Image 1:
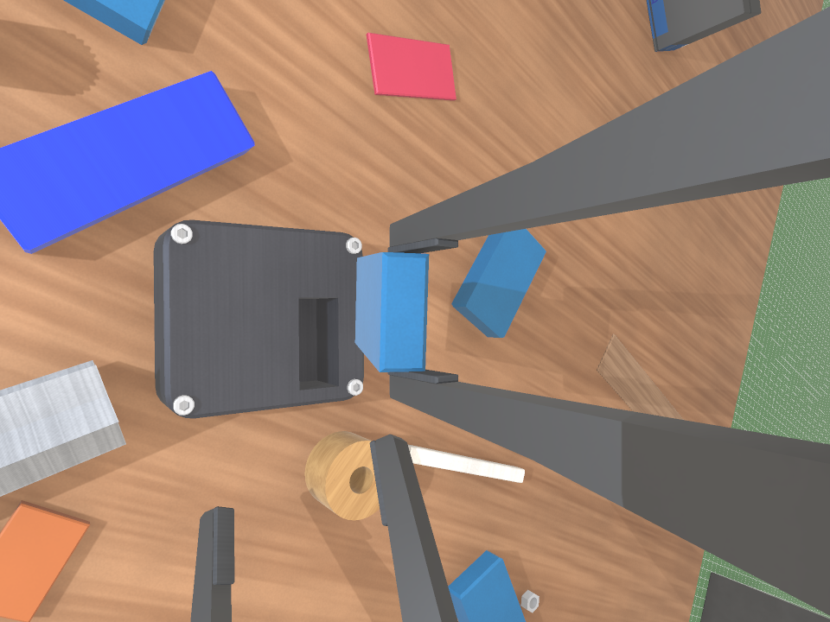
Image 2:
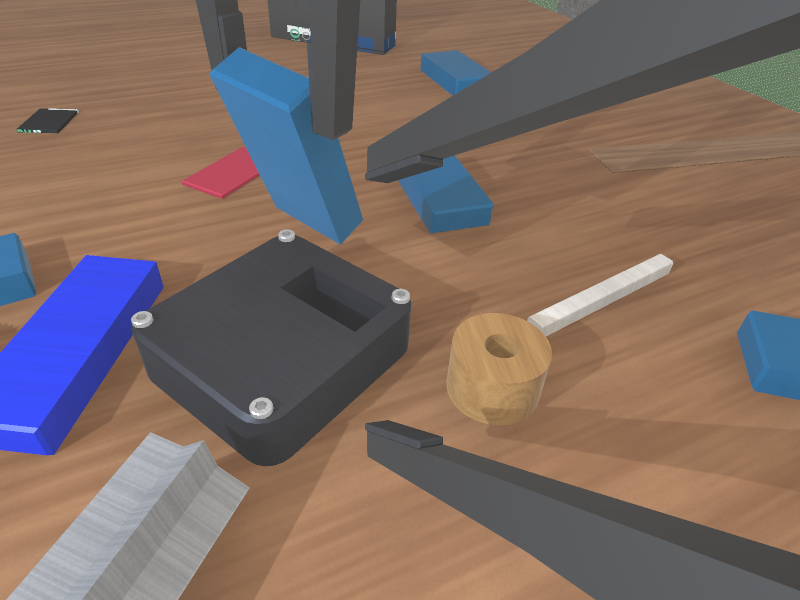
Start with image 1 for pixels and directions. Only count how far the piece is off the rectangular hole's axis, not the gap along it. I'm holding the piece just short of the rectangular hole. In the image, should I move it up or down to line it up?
down
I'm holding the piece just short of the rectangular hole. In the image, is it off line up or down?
up
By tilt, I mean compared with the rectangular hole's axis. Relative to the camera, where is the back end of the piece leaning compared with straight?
Toward the camera
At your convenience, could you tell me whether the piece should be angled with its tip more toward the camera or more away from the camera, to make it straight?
Toward
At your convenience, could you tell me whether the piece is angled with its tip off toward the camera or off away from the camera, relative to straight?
Away
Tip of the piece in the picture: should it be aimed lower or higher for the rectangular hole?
lower
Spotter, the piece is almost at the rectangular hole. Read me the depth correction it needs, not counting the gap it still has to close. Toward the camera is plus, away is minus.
+11.0 mm
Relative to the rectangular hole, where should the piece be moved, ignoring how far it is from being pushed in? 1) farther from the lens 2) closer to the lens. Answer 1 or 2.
2
